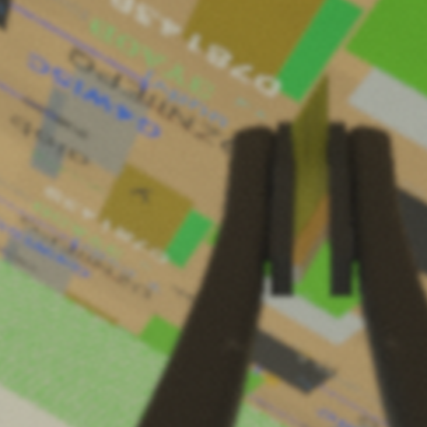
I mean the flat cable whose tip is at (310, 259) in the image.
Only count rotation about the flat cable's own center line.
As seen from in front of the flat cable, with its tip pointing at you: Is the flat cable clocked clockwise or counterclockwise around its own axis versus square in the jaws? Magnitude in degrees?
Counterclockwise, 27 deg
